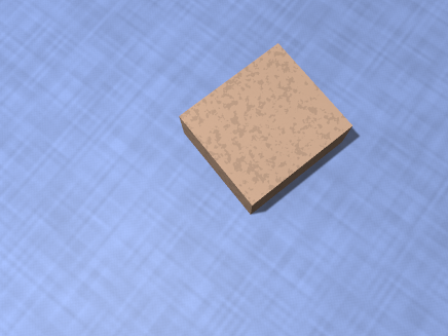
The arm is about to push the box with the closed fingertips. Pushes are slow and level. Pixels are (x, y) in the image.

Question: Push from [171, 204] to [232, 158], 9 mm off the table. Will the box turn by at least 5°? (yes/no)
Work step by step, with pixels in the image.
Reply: In the image, it goes mostly right.
The center of mass is at [264, 129].
The push's line passes through the center of mass.
Pushing right, through the center of mass, slides it with almost no turn.
Answer: no
